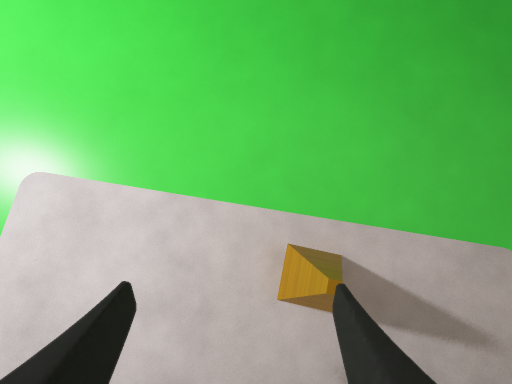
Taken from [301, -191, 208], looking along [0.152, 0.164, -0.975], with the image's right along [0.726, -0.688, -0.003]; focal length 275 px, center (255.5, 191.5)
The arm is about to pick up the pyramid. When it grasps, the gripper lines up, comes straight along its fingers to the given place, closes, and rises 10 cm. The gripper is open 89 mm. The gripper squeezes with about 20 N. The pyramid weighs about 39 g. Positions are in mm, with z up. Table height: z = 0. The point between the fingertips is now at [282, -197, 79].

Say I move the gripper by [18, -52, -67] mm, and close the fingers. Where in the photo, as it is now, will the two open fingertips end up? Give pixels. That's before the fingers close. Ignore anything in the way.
[247, 321] and [382, 322]

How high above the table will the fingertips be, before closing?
11 mm

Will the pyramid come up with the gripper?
No.

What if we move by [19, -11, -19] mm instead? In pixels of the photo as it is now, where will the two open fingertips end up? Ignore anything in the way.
[192, 279] and [364, 281]

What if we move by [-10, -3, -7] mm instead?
[128, 313] and [320, 315]

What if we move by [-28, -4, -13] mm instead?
[104, 340] and [292, 342]

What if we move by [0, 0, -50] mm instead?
[168, 283] and [312, 284]

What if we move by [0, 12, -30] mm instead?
[144, 270] and [303, 272]

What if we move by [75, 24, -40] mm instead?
[230, 172] and [368, 173]

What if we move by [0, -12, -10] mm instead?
[158, 311] and [347, 313]
